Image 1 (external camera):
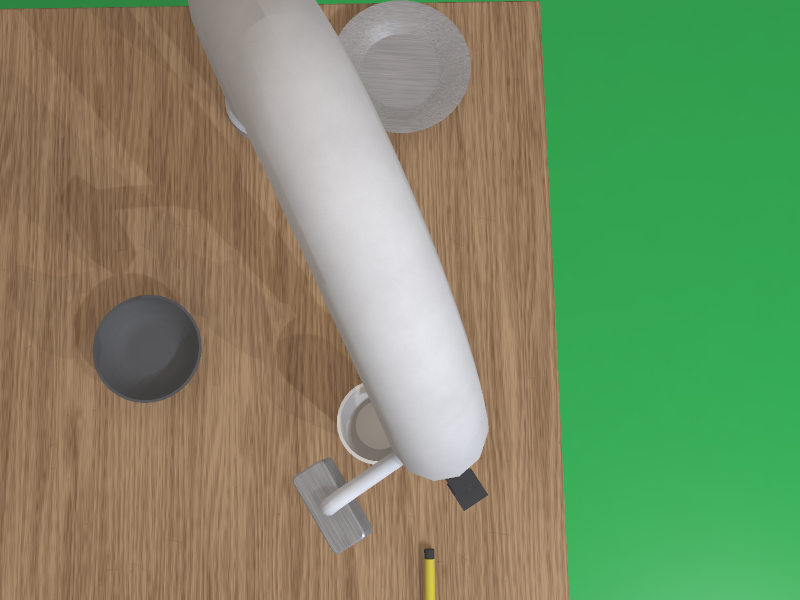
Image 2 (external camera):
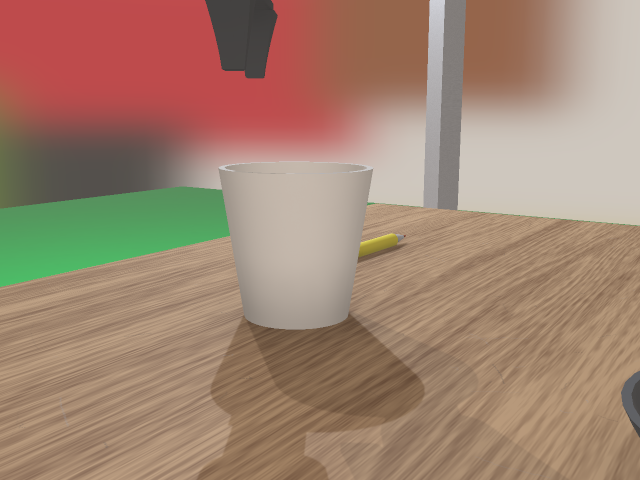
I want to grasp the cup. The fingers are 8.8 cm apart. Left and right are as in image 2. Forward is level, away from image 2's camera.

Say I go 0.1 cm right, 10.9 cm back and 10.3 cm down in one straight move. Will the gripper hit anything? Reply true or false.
true
